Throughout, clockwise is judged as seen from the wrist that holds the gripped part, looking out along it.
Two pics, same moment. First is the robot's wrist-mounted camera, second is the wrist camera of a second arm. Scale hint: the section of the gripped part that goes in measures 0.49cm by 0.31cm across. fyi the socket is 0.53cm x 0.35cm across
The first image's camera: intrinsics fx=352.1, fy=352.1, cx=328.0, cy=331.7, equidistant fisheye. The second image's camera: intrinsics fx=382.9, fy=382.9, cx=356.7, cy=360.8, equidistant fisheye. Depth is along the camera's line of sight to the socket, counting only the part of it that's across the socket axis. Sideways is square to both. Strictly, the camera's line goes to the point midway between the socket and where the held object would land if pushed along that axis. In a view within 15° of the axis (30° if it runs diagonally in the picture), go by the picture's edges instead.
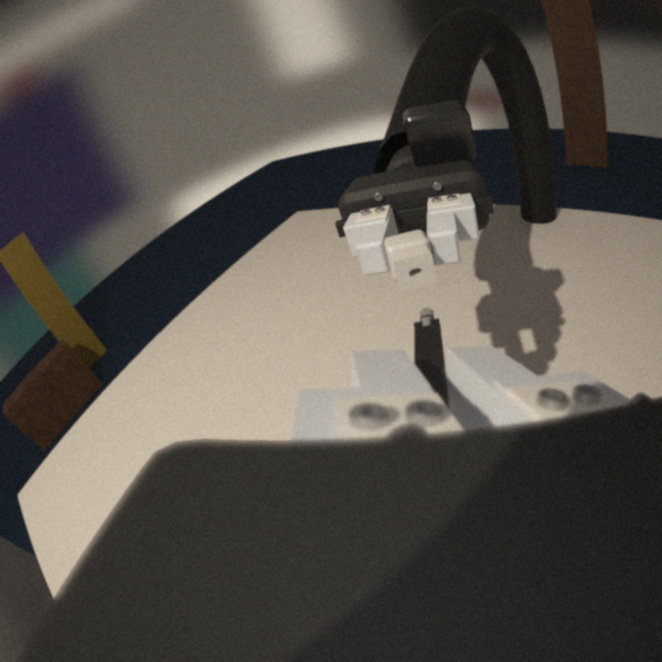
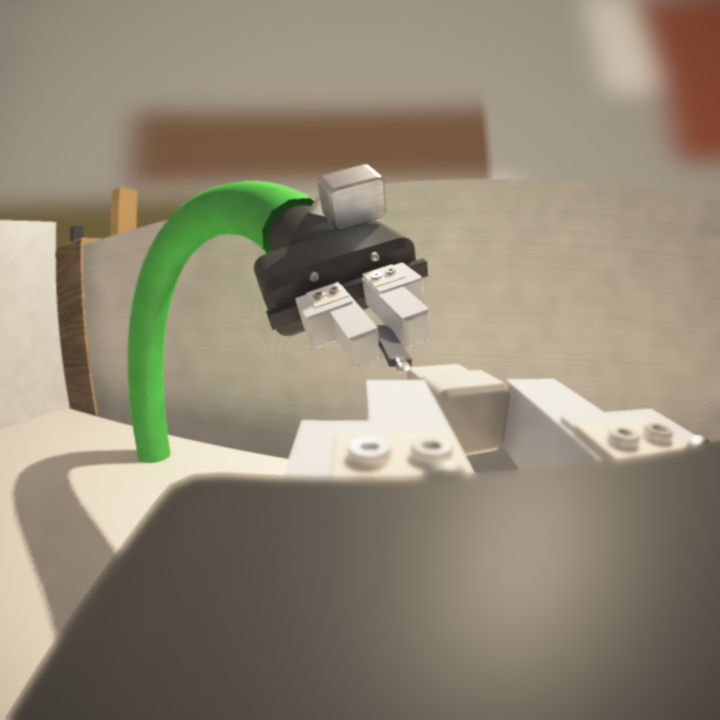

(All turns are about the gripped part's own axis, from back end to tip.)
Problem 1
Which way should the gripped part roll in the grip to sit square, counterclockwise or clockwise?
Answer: clockwise
